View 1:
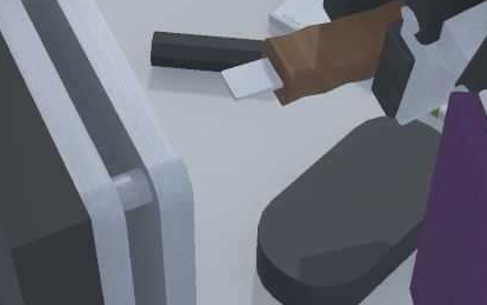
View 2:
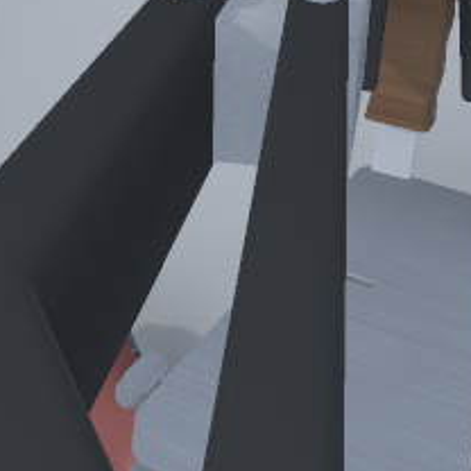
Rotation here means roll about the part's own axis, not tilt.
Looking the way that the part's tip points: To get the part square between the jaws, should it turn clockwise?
No
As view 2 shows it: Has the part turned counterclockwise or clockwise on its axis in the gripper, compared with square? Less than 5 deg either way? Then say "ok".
Clockwise
